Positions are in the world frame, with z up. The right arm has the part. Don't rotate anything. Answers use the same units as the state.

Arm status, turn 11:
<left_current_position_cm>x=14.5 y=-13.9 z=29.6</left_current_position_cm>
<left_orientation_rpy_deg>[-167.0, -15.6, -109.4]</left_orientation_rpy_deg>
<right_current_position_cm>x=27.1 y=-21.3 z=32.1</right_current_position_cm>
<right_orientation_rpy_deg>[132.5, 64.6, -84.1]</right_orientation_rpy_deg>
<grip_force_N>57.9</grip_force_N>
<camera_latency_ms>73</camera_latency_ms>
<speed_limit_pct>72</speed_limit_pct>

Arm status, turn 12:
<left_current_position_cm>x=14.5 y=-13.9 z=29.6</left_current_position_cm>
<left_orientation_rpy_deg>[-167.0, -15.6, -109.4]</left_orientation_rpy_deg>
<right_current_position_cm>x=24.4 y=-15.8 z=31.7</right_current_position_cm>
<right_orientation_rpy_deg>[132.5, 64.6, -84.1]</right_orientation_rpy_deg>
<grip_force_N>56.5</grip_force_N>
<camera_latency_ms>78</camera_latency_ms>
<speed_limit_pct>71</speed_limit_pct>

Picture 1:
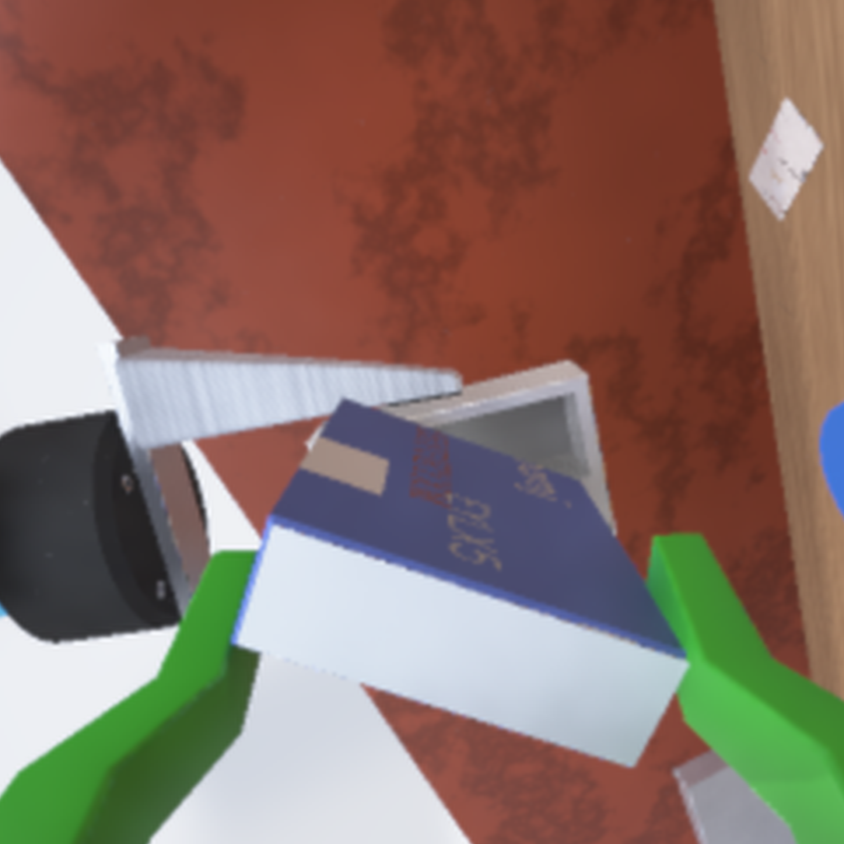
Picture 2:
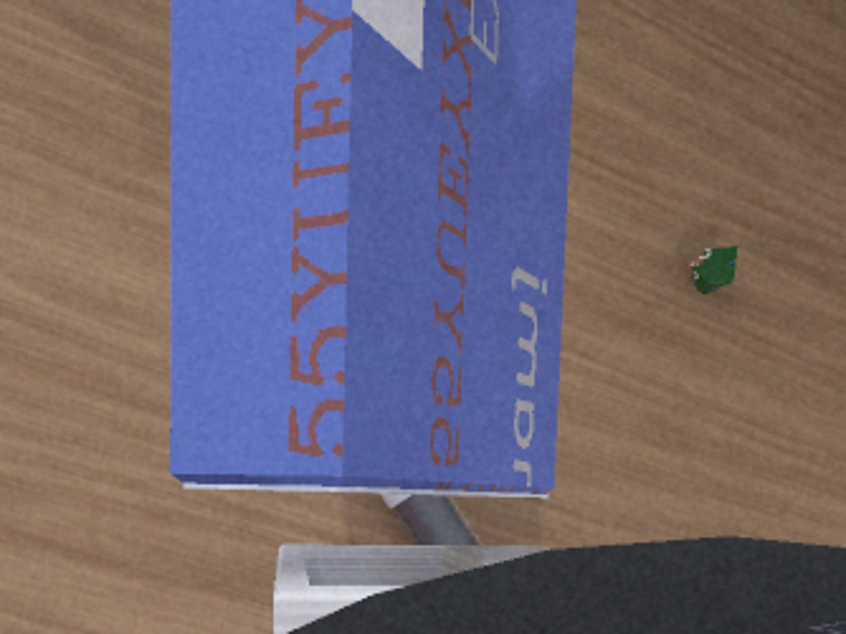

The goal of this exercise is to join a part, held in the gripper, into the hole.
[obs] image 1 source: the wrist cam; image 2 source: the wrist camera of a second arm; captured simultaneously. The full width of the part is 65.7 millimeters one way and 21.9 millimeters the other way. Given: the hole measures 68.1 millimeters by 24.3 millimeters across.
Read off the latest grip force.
56.5 N
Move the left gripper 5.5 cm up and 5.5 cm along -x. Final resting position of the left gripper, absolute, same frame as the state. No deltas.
x=9.0 y=-13.9 z=35.1
